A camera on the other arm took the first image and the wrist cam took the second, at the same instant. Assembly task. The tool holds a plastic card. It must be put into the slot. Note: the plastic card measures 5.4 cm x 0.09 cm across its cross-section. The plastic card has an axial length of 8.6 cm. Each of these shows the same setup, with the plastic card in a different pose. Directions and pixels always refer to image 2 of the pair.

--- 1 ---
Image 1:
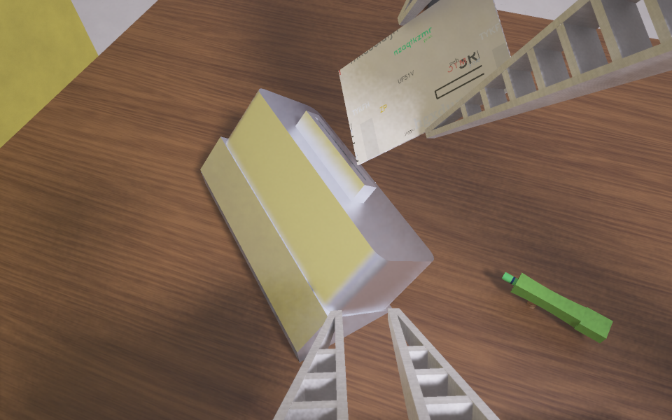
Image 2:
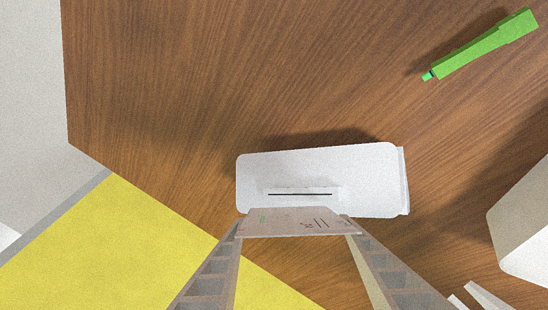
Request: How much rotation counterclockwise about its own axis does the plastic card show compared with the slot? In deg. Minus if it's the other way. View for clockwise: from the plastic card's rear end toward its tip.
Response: 0.0
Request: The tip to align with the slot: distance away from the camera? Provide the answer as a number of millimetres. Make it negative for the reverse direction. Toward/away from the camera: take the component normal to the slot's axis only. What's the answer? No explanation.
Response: -1.7
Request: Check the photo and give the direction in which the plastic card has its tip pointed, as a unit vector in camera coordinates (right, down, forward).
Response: [0.00, 0.05, 1.00]
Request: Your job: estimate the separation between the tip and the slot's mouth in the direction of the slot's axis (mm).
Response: 17.9 mm

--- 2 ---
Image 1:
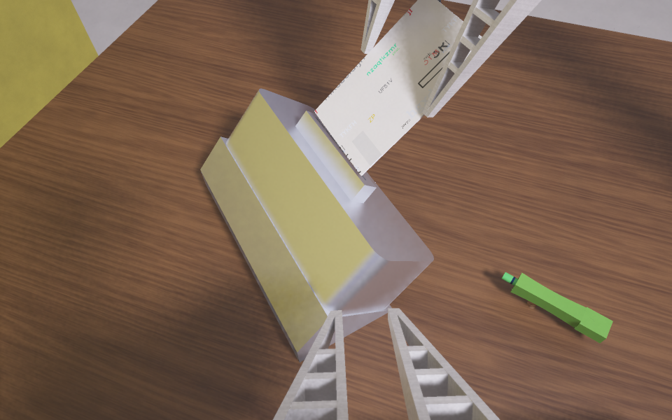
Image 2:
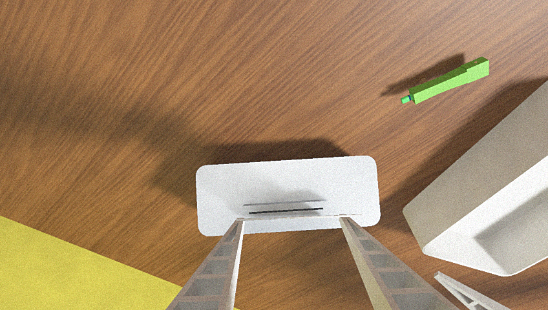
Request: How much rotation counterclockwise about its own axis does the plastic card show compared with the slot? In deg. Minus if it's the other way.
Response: -1.6
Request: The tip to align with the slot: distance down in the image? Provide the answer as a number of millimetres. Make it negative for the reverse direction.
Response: -4.9
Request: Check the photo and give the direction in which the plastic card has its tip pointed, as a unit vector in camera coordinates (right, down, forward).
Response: [-0.02, 0.22, 0.98]
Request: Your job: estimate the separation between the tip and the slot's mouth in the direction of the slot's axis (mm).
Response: 2.4 mm

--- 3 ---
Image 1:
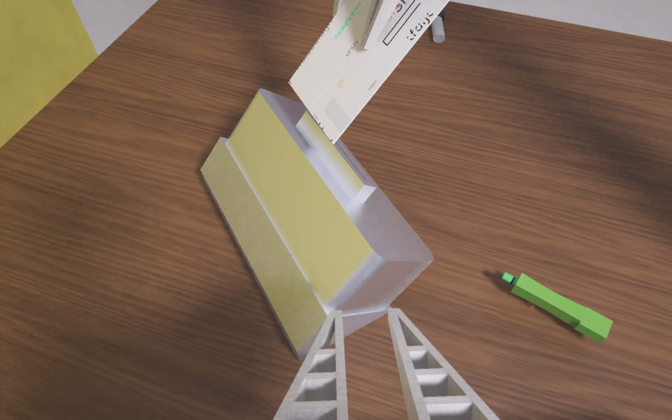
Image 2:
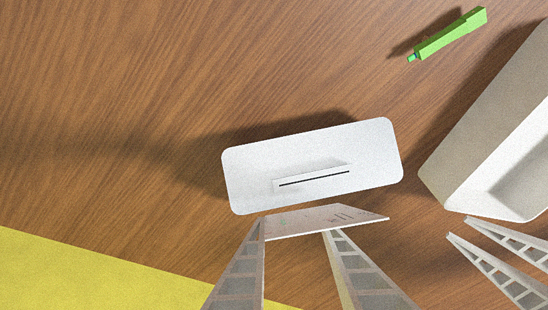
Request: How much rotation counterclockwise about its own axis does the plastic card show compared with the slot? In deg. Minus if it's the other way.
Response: -2.1
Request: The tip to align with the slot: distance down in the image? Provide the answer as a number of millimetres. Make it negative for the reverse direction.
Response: -22.5
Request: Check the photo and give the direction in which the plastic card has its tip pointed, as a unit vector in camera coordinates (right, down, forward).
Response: [-0.03, 0.10, 0.99]
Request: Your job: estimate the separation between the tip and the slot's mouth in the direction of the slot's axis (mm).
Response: 7.4 mm

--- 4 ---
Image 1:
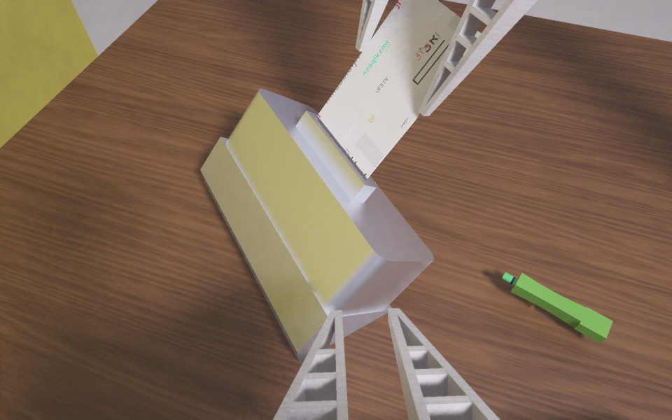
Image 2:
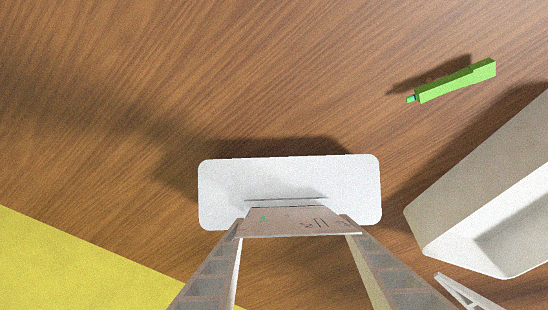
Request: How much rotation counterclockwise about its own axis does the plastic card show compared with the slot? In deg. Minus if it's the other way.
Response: 0.0
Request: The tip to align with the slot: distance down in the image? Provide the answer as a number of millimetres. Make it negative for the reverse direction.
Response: 0.0
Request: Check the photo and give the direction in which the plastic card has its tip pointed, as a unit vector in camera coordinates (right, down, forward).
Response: [0.00, 0.05, 1.00]
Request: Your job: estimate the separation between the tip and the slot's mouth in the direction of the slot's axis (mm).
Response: 1.3 mm

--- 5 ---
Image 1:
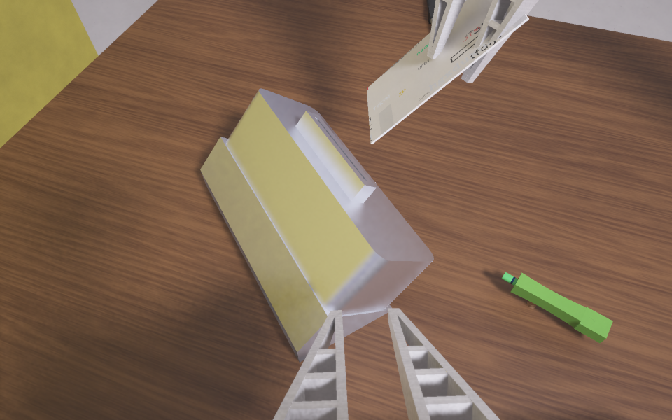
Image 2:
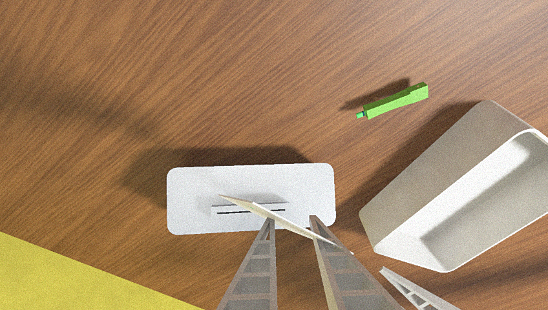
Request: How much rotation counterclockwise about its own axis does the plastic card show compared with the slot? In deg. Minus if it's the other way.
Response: -29.5
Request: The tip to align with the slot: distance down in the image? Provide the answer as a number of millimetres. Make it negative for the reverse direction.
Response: 3.1
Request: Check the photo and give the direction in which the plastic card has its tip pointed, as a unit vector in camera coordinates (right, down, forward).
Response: [-0.34, 0.10, 0.93]
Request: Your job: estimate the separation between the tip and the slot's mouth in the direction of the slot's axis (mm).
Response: 23.6 mm
